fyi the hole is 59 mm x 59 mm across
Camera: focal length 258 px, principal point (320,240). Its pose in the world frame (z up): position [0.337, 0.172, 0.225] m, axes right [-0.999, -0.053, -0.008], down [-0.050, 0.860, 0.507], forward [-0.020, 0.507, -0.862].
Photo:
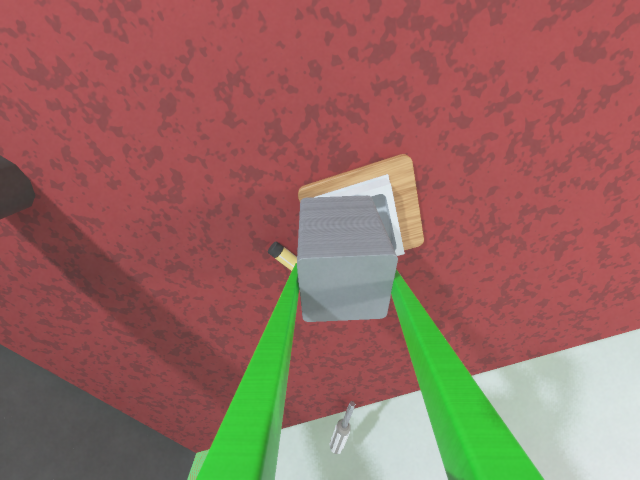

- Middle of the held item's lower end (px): (336,226)
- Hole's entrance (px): (358,232)
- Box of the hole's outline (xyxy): [315, 192, 397, 266]
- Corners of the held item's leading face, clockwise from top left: (299,197), (372,194), (366,251), (304,254)
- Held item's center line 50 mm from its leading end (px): (342,266)
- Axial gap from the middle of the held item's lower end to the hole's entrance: 4 mm
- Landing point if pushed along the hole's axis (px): (335,224)
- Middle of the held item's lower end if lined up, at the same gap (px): (358,234)

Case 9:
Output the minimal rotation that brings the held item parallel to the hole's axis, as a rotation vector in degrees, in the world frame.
[6, 3, 0]

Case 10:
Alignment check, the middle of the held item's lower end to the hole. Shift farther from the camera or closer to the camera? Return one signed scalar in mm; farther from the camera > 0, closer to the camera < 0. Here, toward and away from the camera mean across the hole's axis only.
12

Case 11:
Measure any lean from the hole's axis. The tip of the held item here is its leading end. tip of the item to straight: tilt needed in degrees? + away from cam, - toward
+6.1°

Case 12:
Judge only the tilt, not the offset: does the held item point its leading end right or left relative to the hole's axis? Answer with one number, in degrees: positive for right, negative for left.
-1.2

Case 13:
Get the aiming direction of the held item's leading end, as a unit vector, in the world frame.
[0.05, -0.10, -0.99]

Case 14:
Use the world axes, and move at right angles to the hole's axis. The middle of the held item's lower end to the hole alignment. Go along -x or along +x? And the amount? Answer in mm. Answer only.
-x, 20 mm

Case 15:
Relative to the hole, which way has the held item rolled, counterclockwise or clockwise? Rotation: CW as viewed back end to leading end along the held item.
Clockwise

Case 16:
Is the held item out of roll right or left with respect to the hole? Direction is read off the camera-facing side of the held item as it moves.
Right

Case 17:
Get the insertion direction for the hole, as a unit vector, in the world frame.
[0.00, 0.00, -1.00]

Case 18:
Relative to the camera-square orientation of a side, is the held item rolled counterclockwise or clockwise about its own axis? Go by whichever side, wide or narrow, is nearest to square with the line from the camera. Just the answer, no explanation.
Clockwise
